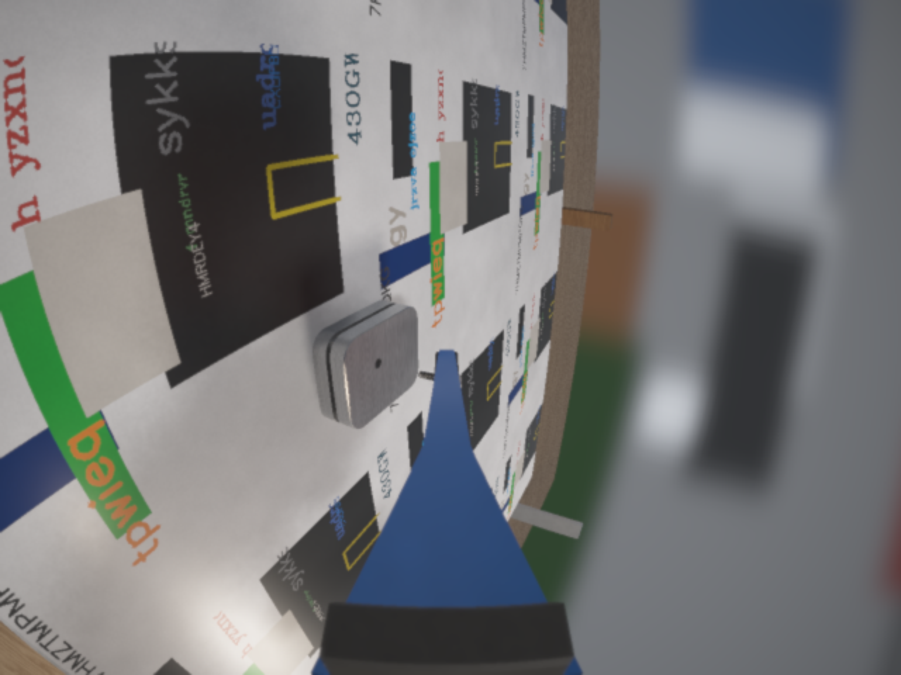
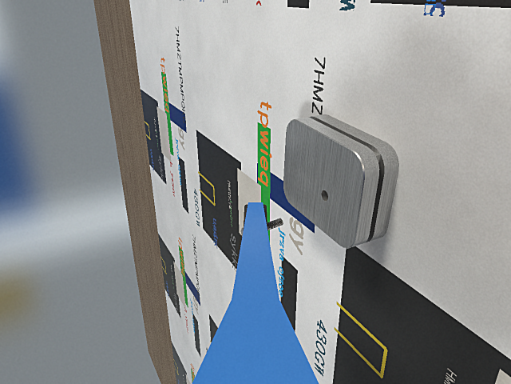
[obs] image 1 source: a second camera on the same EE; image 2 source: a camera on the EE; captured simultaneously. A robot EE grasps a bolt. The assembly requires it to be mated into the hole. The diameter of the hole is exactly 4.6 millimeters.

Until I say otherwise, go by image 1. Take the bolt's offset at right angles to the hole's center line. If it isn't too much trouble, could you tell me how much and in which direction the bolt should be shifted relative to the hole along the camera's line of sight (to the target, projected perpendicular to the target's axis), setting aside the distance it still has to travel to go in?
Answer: 5.6 mm away from the camera

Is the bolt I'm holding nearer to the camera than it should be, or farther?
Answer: It's nearer than it should be.
